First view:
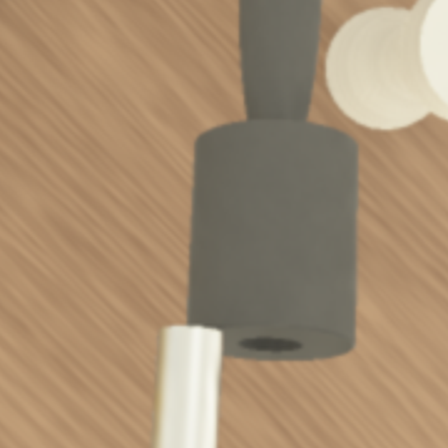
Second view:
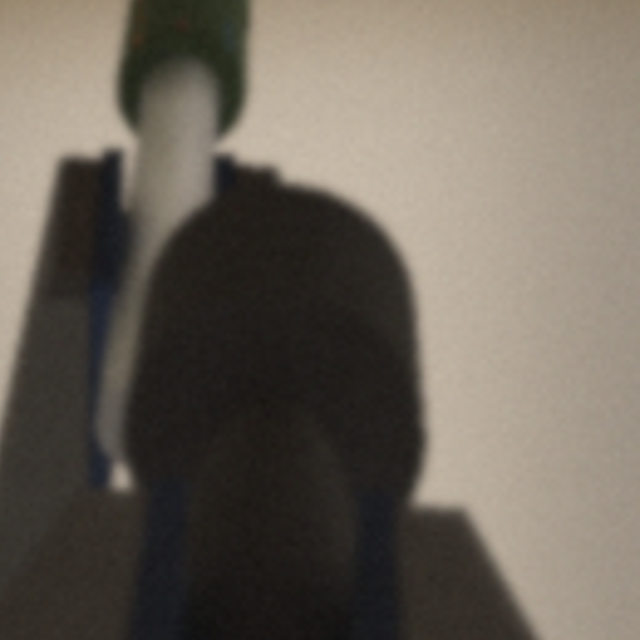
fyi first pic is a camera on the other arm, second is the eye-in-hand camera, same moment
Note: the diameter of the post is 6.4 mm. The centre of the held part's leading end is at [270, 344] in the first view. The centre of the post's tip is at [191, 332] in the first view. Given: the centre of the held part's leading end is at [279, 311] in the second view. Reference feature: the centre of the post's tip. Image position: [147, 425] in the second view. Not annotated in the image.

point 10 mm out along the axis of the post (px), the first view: [197, 231]
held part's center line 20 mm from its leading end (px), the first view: [275, 156]
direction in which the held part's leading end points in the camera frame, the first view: [-0.06, 0.95, -0.29]
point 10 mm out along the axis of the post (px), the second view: [140, 494]
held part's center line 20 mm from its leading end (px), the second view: [274, 432]
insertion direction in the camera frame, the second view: [0.04, -0.22, 0.98]
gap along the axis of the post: 0.8 mm
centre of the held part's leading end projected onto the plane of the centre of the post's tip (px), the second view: [279, 307]
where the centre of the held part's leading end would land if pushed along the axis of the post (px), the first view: [269, 352]
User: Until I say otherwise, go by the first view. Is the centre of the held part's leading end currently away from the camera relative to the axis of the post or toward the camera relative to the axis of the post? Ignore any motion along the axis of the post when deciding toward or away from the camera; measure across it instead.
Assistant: away
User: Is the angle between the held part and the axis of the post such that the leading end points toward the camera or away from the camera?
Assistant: toward
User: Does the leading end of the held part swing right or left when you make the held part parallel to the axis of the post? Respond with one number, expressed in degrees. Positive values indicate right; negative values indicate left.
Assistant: -1
